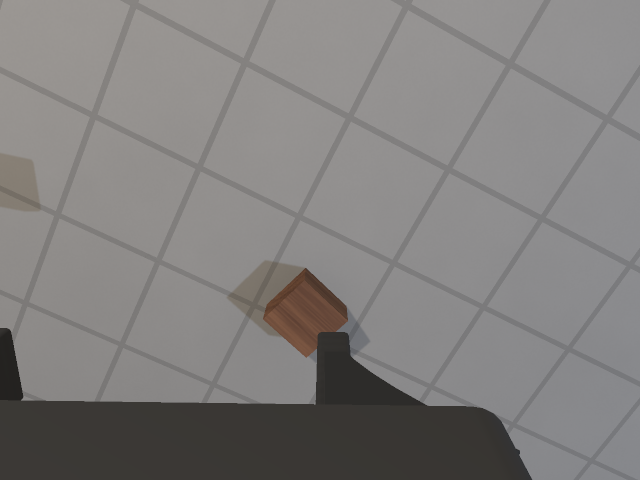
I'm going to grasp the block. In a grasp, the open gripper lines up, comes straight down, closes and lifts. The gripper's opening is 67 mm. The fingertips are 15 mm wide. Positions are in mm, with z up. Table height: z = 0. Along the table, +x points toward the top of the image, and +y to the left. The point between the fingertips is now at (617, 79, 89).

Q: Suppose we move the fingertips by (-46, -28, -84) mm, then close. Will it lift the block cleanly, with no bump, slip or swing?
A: No.

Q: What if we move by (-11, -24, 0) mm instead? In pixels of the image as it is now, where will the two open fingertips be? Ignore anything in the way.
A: (131, 407) and (422, 410)

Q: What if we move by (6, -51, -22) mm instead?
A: (257, 298) and (514, 301)
